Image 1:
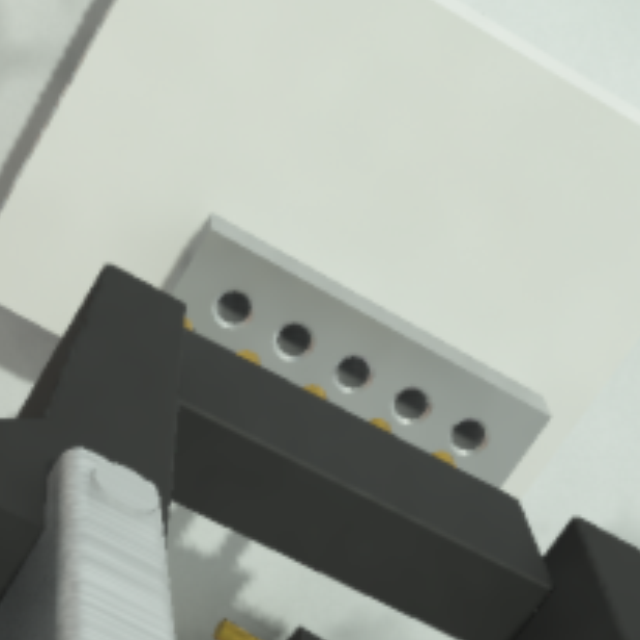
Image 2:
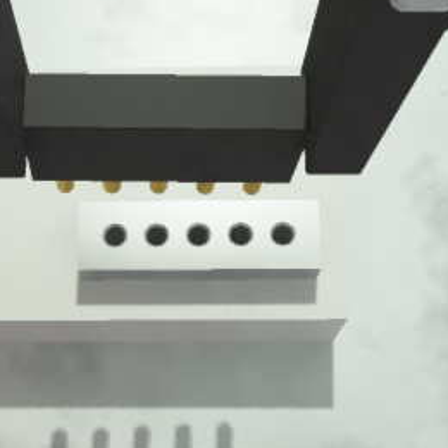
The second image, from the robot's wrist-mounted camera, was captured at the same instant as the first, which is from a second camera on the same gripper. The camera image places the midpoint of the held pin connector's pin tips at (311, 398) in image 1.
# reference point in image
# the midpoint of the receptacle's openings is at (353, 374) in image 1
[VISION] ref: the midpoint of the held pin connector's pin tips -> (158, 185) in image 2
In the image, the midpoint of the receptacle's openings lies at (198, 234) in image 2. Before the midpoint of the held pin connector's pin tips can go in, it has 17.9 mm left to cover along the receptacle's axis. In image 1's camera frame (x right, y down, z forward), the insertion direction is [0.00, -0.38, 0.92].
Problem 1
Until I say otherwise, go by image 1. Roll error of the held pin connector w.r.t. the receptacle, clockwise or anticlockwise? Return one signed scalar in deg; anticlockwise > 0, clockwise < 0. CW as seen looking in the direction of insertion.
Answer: 0
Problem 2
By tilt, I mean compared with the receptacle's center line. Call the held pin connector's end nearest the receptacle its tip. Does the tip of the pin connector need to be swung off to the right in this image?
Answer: Yes.
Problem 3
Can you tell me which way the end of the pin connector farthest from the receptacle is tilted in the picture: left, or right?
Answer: Right
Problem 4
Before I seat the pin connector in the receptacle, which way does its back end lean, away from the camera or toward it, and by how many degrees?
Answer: Away from the camera, by 2 degrees.
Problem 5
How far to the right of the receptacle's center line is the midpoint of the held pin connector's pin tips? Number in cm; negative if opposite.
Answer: -0.5
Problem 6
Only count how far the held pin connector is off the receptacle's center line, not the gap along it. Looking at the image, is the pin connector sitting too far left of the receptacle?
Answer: Yes
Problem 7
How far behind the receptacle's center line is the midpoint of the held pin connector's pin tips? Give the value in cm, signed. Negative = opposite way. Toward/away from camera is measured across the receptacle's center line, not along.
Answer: -0.6
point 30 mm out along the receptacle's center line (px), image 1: (374, 496)
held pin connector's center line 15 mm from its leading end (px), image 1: (325, 467)
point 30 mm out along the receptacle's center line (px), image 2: (205, 160)
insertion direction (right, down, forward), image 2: [0.05, 0.26, 0.97]
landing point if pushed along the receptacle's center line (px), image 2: (159, 227)
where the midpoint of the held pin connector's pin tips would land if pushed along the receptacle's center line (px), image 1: (304, 332)
